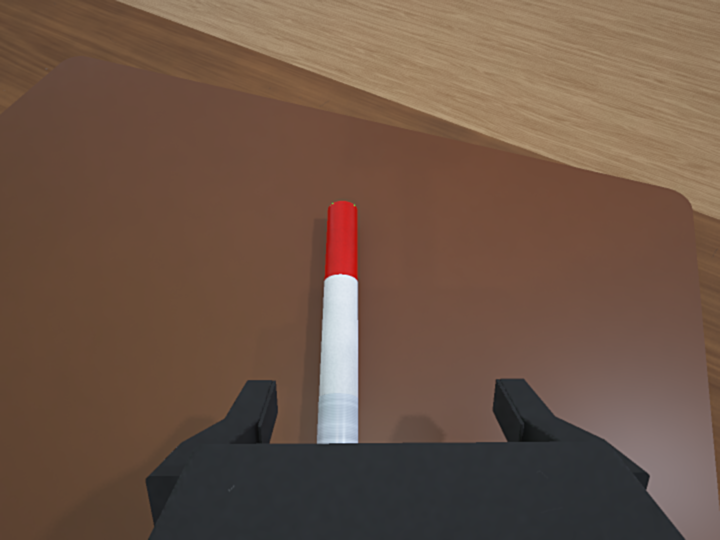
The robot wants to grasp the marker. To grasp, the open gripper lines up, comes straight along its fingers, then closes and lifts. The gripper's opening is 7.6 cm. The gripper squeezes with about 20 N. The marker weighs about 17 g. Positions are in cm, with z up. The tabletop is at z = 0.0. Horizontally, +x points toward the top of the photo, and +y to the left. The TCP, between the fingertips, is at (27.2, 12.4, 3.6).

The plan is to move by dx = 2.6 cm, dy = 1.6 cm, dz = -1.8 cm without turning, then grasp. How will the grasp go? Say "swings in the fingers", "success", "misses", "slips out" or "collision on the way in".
slips out

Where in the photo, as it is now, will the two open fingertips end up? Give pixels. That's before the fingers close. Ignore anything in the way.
(251, 344) and (433, 343)

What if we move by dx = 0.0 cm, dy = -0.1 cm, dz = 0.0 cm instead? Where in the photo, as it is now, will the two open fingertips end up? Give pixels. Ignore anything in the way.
(281, 396) and (498, 394)
